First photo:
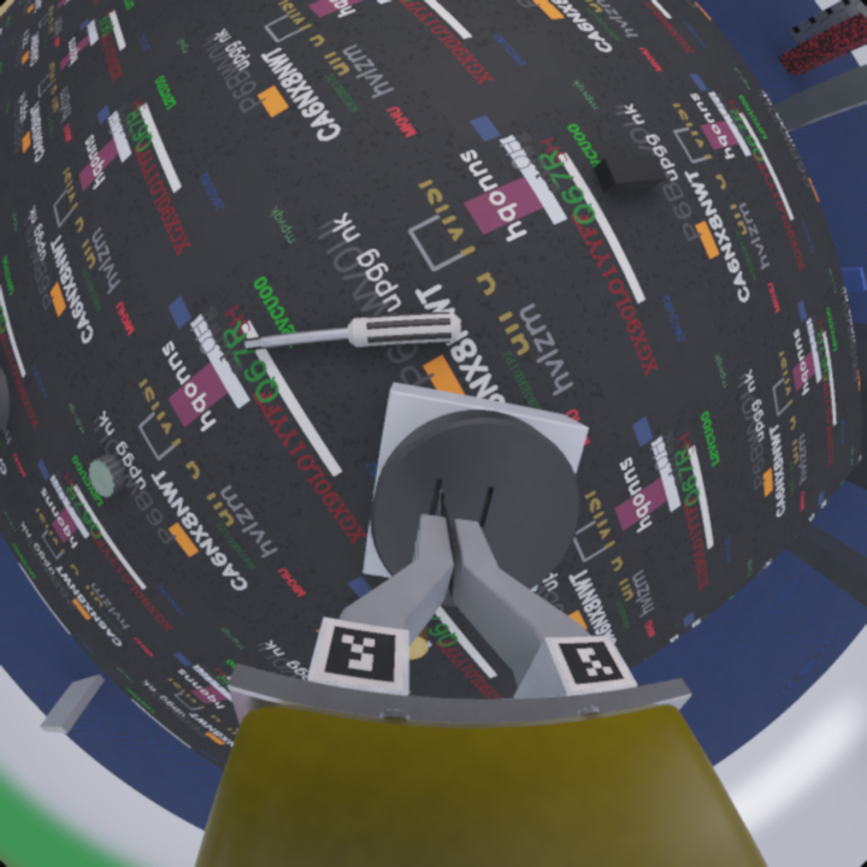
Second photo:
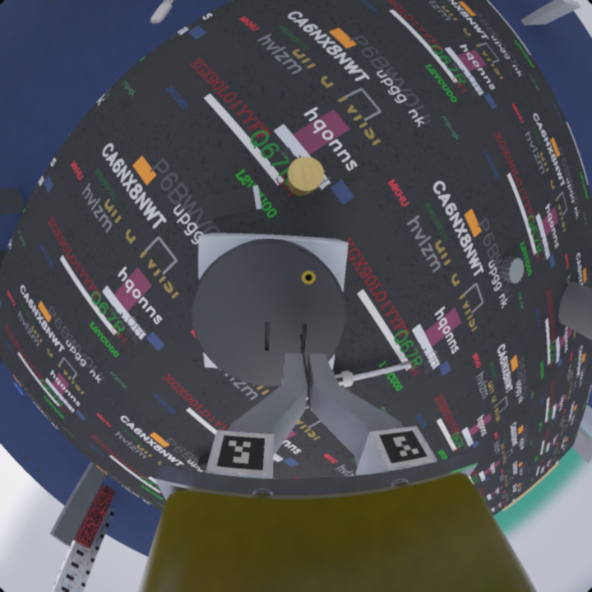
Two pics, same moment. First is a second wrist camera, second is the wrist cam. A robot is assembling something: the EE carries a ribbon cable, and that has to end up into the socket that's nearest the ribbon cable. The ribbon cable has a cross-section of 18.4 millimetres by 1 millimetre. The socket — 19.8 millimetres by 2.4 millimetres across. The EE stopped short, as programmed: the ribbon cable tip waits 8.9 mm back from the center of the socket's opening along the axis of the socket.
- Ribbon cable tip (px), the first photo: (440, 510)
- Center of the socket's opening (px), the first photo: (435, 500)
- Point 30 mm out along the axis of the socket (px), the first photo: (440, 535)
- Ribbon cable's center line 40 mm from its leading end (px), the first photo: (450, 561)
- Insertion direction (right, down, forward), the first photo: [-0.05, -0.24, 0.97]
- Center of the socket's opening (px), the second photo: (303, 338)
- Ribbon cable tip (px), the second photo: (301, 345)
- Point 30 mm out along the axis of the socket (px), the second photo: (308, 363)
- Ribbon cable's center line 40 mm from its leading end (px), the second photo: (307, 386)
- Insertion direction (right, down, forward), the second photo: [-0.05, -0.28, 0.96]
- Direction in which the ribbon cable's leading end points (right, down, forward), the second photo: [-0.05, -0.31, 0.95]
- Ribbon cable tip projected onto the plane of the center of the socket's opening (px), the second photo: (300, 338)
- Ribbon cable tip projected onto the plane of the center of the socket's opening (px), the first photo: (439, 501)
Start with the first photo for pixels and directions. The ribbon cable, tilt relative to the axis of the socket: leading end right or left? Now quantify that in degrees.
Left, 1°
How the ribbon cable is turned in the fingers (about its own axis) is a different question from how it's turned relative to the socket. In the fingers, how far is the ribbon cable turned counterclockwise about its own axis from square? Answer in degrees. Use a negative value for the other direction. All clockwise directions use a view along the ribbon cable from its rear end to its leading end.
9
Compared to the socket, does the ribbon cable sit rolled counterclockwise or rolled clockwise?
Counterclockwise
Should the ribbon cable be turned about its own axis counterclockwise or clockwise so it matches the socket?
Clockwise
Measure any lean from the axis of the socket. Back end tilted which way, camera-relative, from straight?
Toward the camera.
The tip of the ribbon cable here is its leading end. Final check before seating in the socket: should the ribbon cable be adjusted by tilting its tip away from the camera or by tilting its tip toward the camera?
It should be adjusted by tilting its tip 2° toward the camera.
